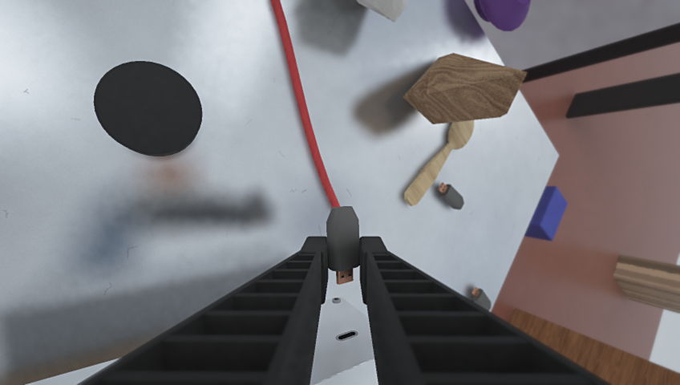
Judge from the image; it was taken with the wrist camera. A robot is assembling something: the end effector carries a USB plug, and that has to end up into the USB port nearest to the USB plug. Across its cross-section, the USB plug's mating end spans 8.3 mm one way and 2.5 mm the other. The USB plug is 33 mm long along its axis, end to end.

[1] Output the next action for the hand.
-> It's lined up and straight, so guide it straight in.

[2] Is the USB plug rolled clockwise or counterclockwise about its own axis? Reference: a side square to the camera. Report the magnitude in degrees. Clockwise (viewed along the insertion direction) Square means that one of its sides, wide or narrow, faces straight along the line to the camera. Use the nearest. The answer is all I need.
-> 29 degrees counterclockwise

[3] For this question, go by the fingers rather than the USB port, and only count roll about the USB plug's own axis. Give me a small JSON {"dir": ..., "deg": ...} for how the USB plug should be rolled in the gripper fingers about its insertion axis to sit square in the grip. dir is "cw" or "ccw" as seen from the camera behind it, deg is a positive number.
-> {"dir": "cw", "deg": 30}
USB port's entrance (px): [346, 335]
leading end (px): [345, 282]
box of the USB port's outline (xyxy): [338, 331, 355, 339]
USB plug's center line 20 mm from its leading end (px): [343, 237]
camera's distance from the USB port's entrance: 14.6 cm
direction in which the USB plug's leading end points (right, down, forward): [0.04, 1.00, 0.08]
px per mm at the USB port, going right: 2.2
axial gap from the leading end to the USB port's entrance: 24.8 mm
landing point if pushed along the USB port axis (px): [347, 335]
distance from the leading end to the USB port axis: 0.1 mm
